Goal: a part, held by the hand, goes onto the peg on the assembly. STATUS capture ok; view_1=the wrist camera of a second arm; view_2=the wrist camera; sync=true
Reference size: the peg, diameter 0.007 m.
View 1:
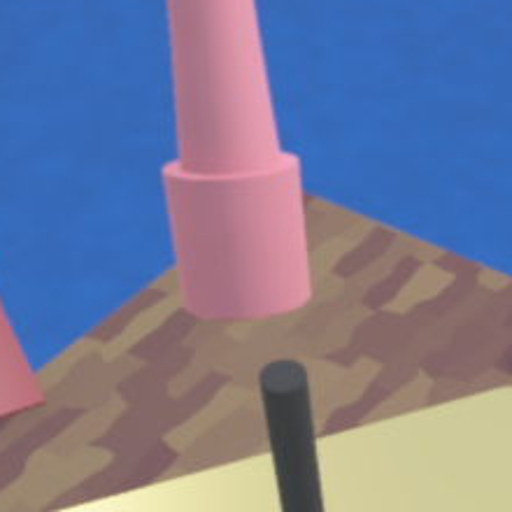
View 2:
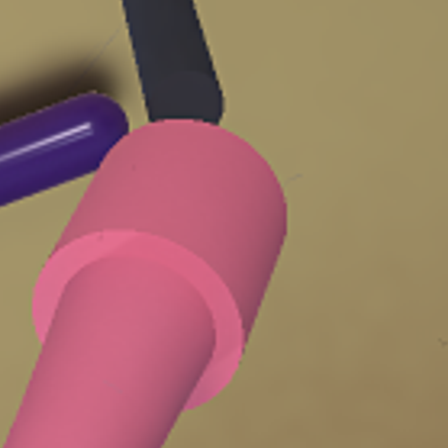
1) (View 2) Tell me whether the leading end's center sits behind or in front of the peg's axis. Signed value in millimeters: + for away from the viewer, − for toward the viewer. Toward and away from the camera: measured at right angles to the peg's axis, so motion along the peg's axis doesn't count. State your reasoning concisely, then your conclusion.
View 2: leading end at (189, 211), peg at (185, 108)
View 1: leading end at (247, 301), peg at (282, 375)
Let g be the gap along the axis, d the offset away from view 2's camera, and s the offset to the right in view 2
s ≈ -2.0 mm
In view 2 it looks 8.2 mm out along the axis: 0.44 g + 0.9 d + 0.01 s = 8.2
In view 1 it looks 10.4 mm out along the axis: 0.76 g - 0.03 d - 0.65 s = 10.4
Solving: g = 12.1 mm, d = 3.2 mm
So: +3.2

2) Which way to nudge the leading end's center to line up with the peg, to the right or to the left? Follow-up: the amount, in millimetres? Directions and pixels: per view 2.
2.0 mm right

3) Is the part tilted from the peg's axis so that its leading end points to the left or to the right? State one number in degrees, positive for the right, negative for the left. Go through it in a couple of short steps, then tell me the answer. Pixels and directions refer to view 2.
Leading end at (189, 211)
30 mm back along its center line: (91, 423)
If it were straight, that would be at (239, 416)
The difference has a component of 145.7 px to the left
At about 13.68 px/mm, that's 145.7 / 13.68 = 10.7 mm
Its back end leans asin(10.7 / 30) = 21° that way, so its leading end points to the right
So: +21
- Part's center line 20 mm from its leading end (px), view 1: (228, 144)
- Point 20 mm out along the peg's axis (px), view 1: (265, 257)
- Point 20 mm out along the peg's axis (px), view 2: (215, 217)
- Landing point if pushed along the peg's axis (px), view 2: (173, 146)
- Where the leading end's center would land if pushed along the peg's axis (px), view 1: (259, 370)
